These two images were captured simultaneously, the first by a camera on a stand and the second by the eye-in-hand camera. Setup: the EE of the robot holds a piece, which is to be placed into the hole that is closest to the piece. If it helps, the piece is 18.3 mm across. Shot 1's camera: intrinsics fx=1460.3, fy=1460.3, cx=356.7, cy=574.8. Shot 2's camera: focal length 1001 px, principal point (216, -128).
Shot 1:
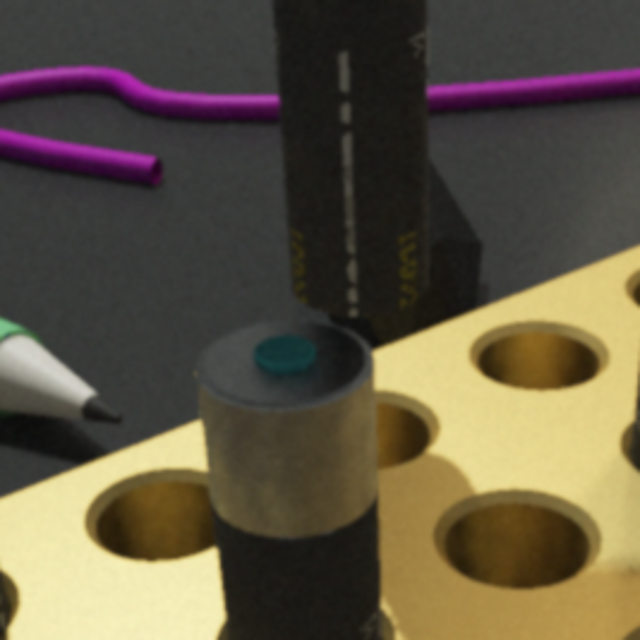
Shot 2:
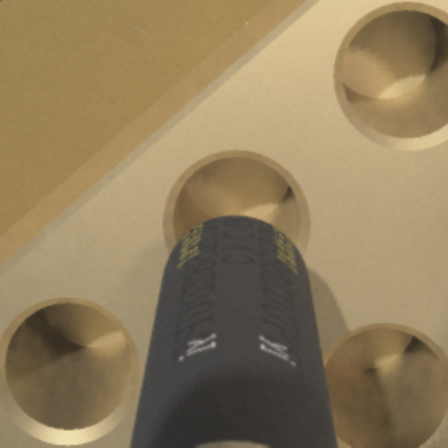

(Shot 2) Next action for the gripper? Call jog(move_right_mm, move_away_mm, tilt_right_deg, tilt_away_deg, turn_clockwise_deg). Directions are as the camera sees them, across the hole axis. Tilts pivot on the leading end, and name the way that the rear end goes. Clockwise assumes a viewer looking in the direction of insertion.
jog(0.0, 0.0, 0, 0, 0)
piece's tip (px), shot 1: (359, 285)
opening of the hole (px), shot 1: (365, 428)
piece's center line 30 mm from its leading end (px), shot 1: (352, 59)
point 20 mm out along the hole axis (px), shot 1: (360, 301)
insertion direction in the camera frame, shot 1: [0.03, 0.78, 0.62]
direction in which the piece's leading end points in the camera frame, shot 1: [0.03, 0.78, 0.62]
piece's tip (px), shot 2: (235, 288)
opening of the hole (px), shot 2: (236, 224)
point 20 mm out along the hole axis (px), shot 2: (236, 280)
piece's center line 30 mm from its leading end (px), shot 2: (234, 422)
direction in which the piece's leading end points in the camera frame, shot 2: [0.02, 0.00, 1.00]
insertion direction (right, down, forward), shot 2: [0.02, 0.00, 1.00]
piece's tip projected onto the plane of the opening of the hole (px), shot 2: (236, 224)
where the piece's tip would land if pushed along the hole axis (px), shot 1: (364, 428)
